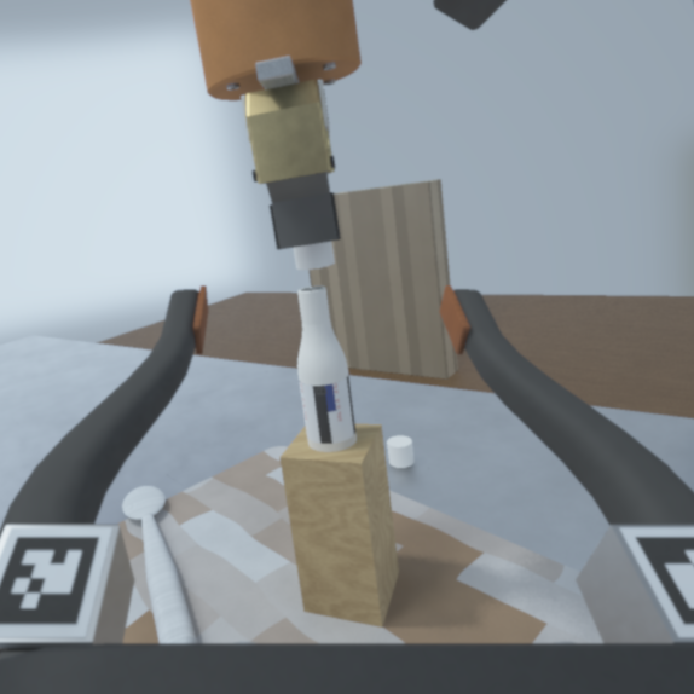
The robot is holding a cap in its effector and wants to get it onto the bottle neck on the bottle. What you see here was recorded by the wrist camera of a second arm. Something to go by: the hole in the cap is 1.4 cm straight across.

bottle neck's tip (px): [311, 288]
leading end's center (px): [315, 266]
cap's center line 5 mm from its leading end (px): [313, 254]
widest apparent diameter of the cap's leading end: 38 px
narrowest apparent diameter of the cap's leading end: 5 px
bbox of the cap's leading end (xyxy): [296, 262, 334, 270]
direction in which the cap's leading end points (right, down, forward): [0.17, 0.97, 0.18]

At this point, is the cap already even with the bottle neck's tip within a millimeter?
no
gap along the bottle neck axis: 9 mm
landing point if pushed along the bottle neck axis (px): [318, 287]

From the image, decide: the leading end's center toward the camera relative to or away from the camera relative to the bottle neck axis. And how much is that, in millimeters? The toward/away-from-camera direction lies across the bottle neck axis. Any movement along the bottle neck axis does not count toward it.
Unclear from this view: somewhere between 2 mm toward and 10 mm away. A closer look or another angle would help.

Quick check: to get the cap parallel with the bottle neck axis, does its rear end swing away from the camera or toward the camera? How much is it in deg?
0°
